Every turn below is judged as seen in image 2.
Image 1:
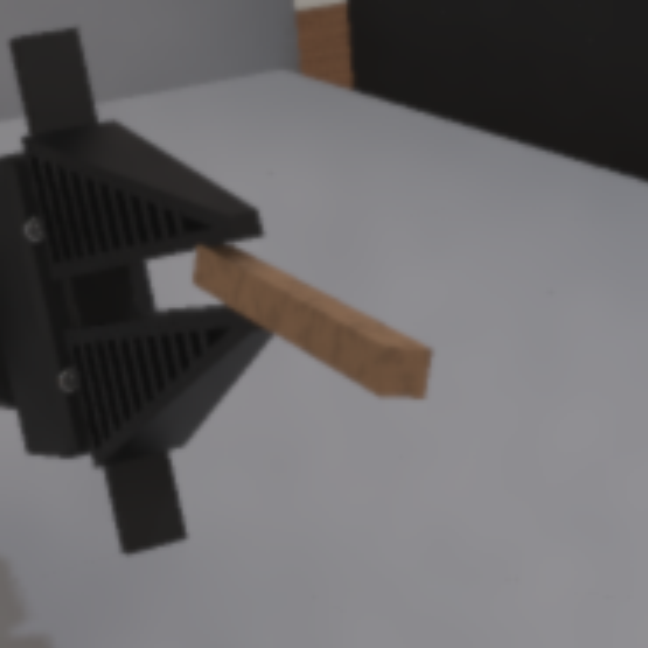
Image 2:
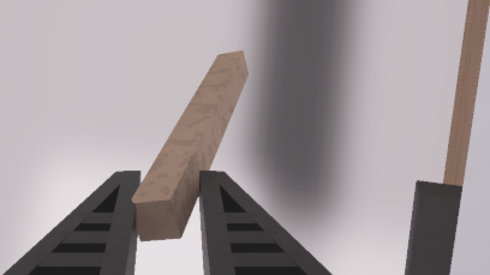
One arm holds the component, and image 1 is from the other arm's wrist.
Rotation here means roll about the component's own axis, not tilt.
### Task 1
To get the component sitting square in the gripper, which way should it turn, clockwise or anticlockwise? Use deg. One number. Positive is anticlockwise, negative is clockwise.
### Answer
-14.8
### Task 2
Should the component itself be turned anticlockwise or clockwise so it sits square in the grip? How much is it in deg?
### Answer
clockwise, 14.8 degrees
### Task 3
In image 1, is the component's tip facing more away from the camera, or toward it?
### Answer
toward
